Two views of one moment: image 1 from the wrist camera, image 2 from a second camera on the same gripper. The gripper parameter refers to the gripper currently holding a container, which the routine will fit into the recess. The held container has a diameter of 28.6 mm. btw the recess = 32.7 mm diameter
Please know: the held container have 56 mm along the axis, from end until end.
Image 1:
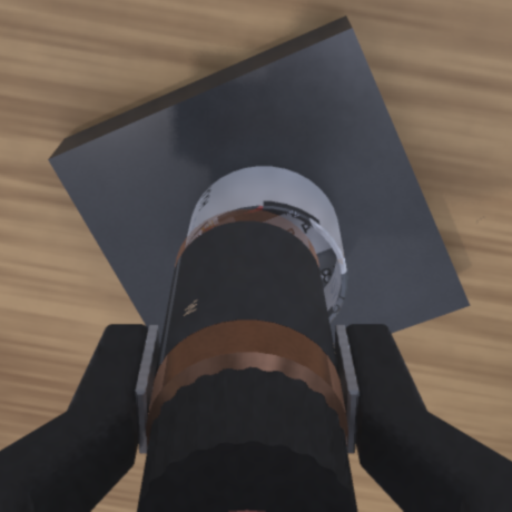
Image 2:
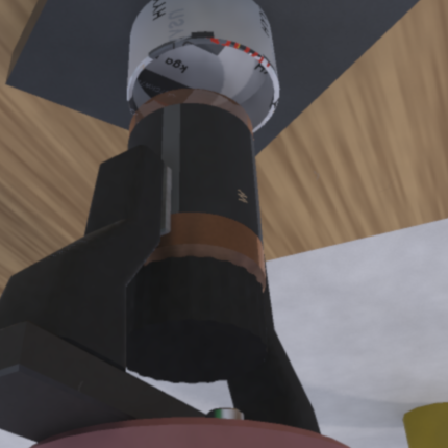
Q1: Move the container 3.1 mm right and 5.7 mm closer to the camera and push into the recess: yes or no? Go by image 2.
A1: Yes. It's already straight, so go ahead.
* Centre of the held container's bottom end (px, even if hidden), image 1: (247, 267)
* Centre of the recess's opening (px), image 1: (263, 282)
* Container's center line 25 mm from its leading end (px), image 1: (247, 353)
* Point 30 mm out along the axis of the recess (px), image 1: (260, 387)
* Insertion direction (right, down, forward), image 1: [0.04, -0.30, 0.95]
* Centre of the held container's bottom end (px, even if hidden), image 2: (190, 128)
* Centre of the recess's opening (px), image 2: (203, 99)
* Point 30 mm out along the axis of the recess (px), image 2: (207, 205)
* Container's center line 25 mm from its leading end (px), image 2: (191, 214)
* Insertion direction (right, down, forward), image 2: [-0.02, -0.79, 0.61]
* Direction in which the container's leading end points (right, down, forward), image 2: [0.00, -0.77, 0.64]
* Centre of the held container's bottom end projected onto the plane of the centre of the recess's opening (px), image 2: (190, 116)
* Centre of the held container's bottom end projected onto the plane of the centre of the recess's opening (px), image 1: (247, 257)
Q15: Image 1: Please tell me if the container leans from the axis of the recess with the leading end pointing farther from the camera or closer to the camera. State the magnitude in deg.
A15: 0.1 deg closer
